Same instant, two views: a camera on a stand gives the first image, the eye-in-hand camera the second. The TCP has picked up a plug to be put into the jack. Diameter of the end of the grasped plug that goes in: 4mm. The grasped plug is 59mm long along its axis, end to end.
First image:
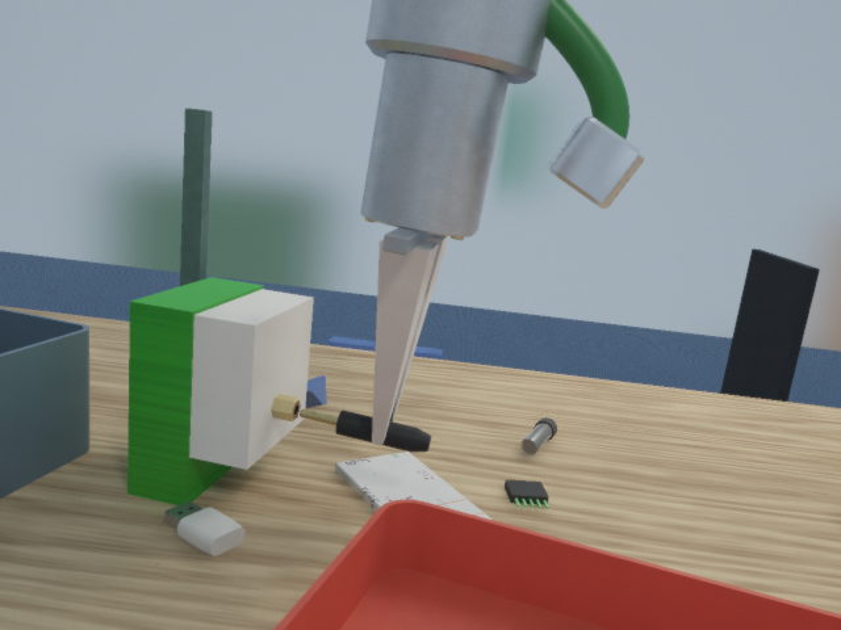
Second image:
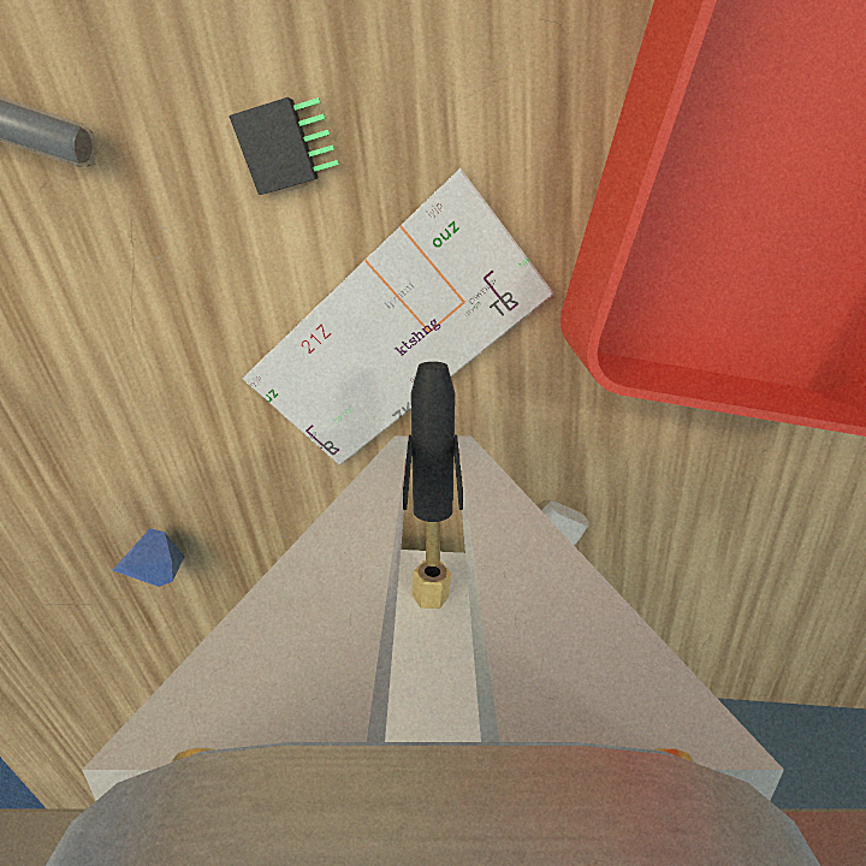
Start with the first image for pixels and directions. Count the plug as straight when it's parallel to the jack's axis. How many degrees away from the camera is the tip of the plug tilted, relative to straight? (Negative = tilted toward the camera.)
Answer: -5.3°

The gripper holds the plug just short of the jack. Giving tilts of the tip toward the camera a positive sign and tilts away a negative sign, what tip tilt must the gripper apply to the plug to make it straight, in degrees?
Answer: -5.3°

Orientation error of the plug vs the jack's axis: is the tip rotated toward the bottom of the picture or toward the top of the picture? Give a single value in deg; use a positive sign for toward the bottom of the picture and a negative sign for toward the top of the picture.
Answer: -2.5
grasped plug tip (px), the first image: [300, 412]
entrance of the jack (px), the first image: [296, 409]
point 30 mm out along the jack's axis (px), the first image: [360, 422]
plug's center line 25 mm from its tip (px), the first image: [354, 425]
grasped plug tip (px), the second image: [432, 563]
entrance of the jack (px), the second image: [432, 571]
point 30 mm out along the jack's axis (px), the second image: [440, 485]
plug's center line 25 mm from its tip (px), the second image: [432, 488]
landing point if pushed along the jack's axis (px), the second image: [432, 569]
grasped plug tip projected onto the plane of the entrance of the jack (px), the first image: [296, 411]
